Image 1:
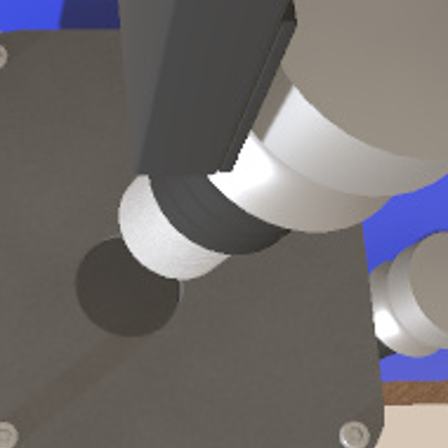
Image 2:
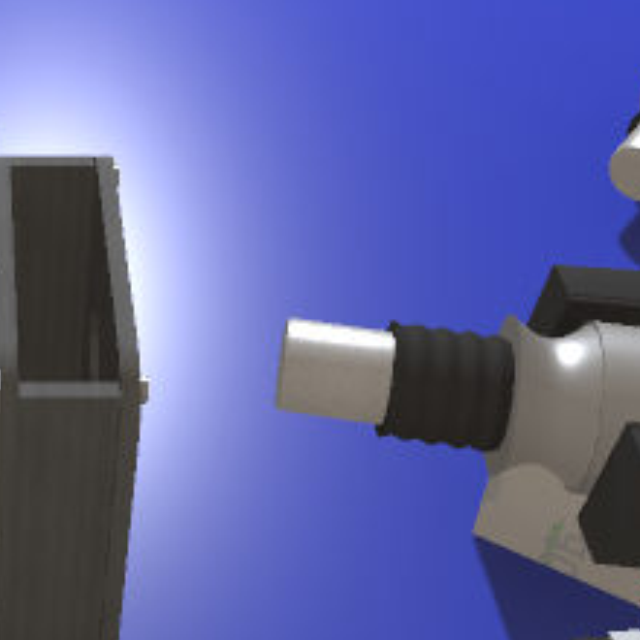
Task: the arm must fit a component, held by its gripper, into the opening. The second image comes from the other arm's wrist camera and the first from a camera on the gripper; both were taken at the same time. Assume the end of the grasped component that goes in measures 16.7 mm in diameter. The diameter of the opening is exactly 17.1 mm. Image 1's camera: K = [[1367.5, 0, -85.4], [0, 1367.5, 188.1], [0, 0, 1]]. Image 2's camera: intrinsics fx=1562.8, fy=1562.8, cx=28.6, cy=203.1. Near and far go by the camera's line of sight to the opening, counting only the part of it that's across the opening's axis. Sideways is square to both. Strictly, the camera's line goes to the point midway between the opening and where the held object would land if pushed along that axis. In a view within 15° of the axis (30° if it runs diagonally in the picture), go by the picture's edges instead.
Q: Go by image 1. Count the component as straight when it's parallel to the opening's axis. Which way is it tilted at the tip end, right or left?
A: left
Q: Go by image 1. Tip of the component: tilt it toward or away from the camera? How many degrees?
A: Away, 6°
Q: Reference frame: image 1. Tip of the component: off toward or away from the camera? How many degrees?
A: Toward, 6°
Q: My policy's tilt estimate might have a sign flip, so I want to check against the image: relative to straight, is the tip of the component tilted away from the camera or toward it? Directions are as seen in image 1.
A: The tip is tilted toward the camera.
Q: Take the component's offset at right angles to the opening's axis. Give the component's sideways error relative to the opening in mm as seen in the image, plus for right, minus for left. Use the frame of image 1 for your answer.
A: +1.9 mm
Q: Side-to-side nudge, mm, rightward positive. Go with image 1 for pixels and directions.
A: -1.9 mm
